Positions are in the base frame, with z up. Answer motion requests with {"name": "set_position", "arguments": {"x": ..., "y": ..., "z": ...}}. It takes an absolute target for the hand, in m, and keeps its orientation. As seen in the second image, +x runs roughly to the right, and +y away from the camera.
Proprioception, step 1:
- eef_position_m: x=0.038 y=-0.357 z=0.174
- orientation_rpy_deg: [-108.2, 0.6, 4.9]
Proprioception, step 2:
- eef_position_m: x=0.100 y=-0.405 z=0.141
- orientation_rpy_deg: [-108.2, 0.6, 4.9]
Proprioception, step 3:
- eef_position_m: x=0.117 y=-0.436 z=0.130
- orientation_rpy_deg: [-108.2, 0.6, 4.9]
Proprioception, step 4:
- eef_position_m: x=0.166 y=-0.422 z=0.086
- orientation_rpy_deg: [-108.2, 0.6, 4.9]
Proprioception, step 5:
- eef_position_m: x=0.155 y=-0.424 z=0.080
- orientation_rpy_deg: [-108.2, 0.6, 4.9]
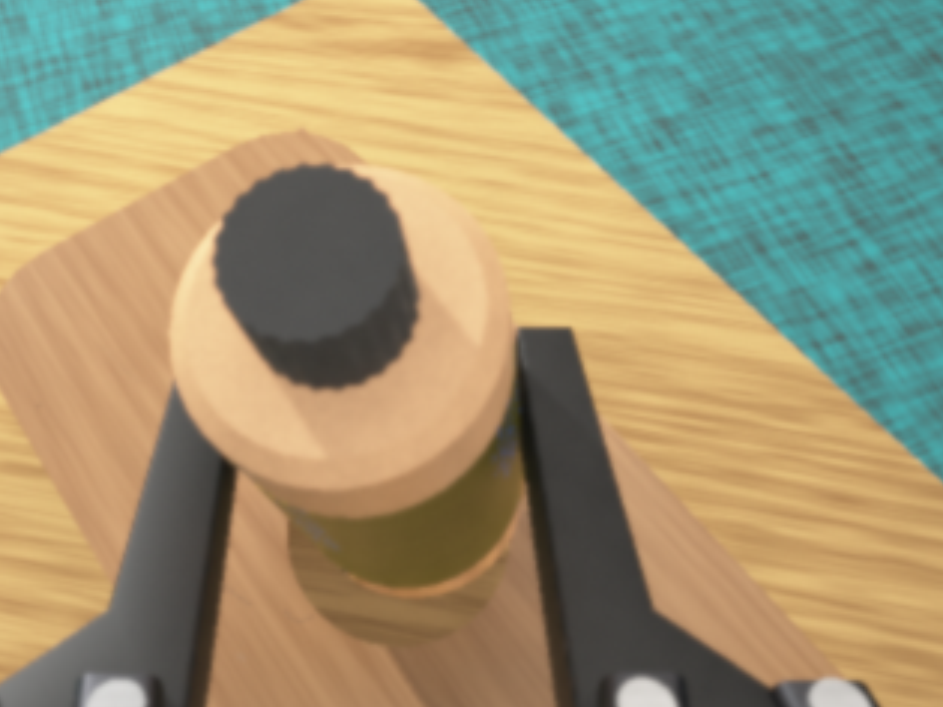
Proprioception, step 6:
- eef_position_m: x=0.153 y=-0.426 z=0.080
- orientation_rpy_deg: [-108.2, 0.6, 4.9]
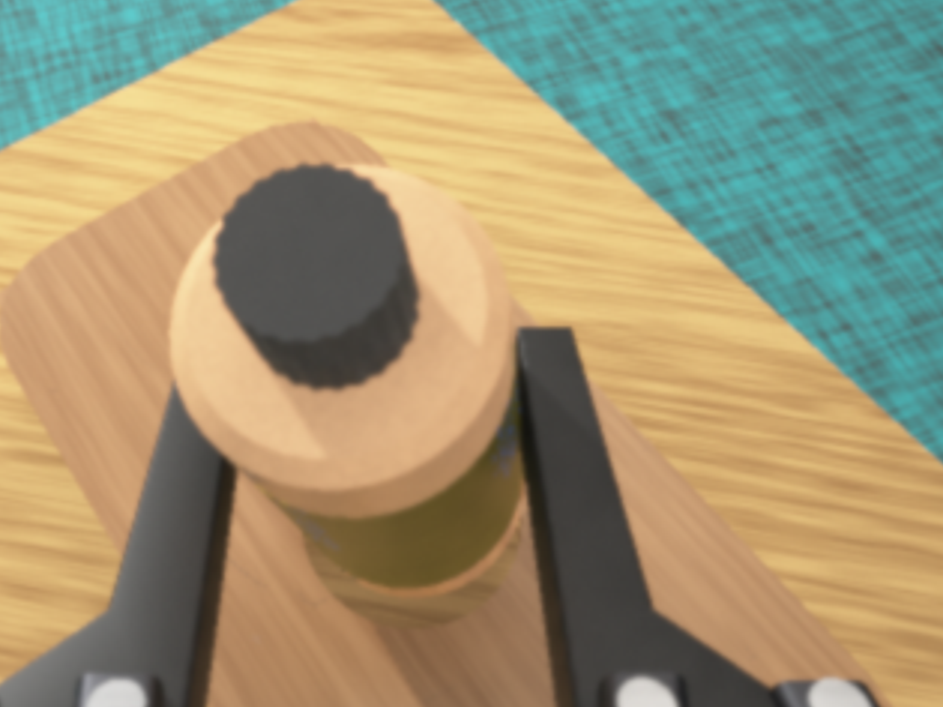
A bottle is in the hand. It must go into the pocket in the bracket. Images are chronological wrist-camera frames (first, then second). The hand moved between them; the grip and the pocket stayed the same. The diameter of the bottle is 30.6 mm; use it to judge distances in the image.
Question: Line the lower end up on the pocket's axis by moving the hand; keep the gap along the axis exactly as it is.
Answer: {"name": "set_position", "arguments": {"x": 0.153, "y": -0.428, "z": 0.080}}

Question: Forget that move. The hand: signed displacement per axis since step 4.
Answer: x=-0.013 y=-0.004 z=-0.006
